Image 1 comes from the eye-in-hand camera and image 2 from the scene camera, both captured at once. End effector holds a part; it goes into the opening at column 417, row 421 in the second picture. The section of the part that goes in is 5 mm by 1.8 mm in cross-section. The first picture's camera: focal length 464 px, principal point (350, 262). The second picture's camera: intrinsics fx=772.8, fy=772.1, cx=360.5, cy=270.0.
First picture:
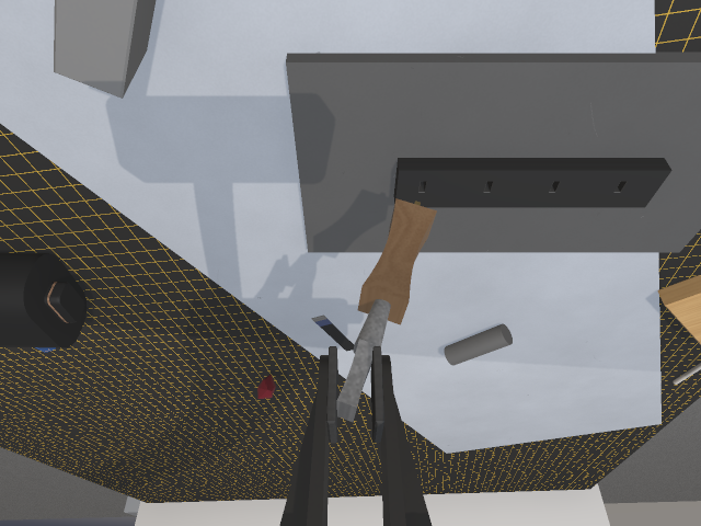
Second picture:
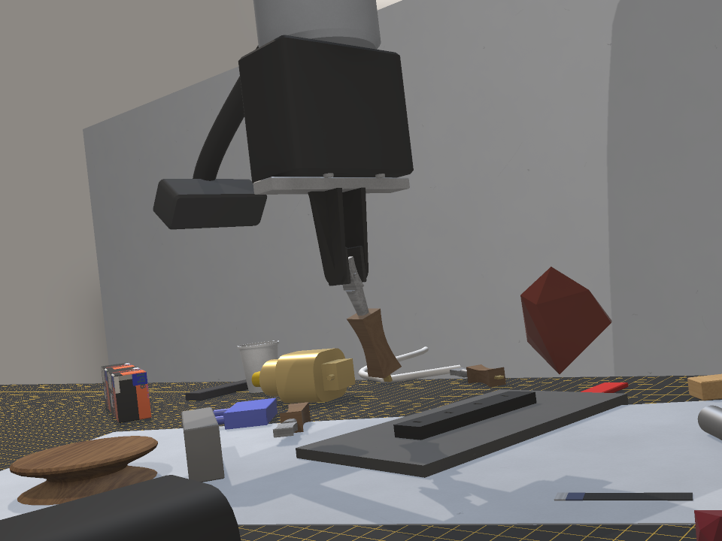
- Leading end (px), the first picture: (416, 206)
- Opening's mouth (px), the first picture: (422, 187)
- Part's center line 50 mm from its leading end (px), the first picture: (369, 341)
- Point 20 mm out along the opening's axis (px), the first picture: (428, 228)
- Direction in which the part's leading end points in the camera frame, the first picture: [0.32, -0.77, 0.56]
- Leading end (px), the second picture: (388, 381)
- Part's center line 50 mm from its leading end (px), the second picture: (355, 293)
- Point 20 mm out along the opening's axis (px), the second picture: (412, 382)
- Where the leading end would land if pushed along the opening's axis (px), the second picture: (393, 422)
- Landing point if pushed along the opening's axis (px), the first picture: (411, 161)
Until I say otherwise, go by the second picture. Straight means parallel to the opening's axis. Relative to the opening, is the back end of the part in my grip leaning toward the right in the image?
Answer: No
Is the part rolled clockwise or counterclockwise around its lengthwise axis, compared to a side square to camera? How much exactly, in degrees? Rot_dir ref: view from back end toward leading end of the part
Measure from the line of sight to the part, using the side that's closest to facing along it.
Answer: Hard to tell from this view: probably between 12.0° counterclockwise and 61.0° counterclockwise. A closer look or another angle would help.
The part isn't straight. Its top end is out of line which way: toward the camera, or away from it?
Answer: toward
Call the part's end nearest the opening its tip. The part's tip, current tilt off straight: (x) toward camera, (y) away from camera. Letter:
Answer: y
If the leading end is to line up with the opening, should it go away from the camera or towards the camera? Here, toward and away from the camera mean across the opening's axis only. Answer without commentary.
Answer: Towards
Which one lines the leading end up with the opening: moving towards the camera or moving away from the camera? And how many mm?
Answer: Towards, 5.1 mm
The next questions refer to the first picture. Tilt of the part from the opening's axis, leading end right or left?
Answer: Right
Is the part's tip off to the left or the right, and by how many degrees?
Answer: The right, 18.6°
